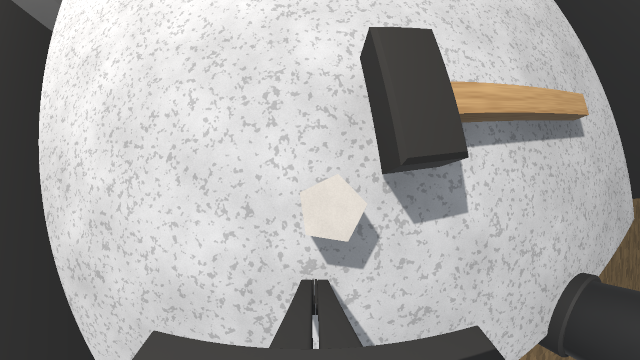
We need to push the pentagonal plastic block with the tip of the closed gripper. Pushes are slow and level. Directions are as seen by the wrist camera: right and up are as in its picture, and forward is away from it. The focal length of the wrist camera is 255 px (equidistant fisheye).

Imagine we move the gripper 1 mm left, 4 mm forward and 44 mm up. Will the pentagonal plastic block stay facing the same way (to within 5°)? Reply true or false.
false

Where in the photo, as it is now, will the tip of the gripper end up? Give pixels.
[313, 211]

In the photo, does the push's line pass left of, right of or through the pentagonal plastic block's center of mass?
Left of it
